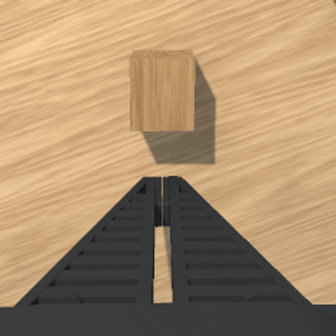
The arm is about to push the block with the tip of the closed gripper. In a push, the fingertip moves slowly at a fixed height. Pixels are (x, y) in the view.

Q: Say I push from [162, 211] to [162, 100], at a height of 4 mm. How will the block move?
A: It slides along with almost no turn.

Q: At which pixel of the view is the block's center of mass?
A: [162, 88]
